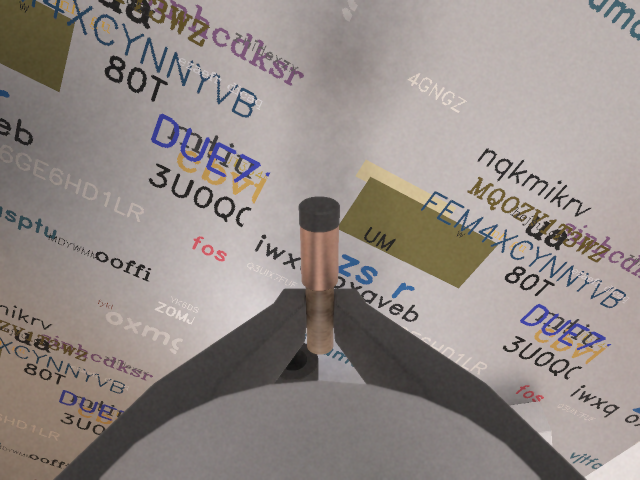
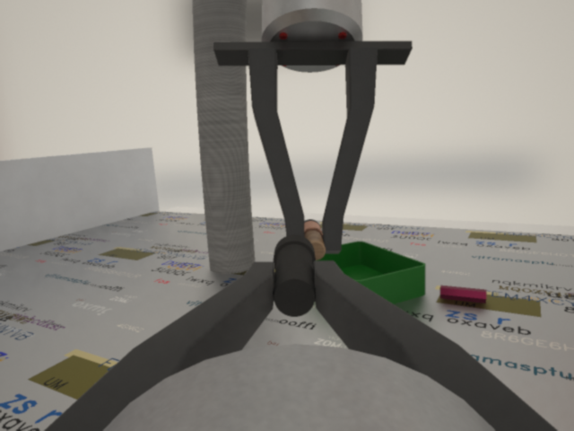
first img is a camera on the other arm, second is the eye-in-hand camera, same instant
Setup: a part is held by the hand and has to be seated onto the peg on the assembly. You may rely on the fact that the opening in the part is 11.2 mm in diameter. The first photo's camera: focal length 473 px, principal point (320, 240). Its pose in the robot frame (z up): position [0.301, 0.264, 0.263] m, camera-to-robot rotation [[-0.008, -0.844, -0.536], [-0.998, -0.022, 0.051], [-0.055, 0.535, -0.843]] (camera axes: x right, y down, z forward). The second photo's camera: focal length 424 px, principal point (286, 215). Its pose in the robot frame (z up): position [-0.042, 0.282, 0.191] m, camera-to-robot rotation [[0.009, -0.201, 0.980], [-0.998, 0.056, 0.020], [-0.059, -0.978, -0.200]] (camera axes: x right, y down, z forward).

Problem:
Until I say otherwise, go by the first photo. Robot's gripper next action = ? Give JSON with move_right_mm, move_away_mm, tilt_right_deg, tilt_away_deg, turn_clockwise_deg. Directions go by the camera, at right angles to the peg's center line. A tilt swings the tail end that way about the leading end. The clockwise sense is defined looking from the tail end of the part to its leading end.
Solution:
{"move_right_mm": 10.8, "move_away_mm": -0.5, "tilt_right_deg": 0, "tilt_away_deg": -5, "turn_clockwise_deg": 0}
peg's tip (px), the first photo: (320, 346)
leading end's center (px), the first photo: (293, 359)
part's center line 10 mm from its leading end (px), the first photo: (293, 376)
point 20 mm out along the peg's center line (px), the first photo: (320, 383)
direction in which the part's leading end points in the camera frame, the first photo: [0.00, -0.82, -0.57]
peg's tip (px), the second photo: (315, 250)
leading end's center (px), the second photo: (294, 253)
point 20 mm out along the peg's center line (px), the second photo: (317, 260)
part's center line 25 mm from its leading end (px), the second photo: (294, 272)
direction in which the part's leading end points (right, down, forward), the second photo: [0.02, -0.24, 0.97]
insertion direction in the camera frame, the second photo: [0.01, -0.15, 0.99]
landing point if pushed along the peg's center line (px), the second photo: (294, 250)
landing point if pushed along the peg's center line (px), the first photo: (292, 346)
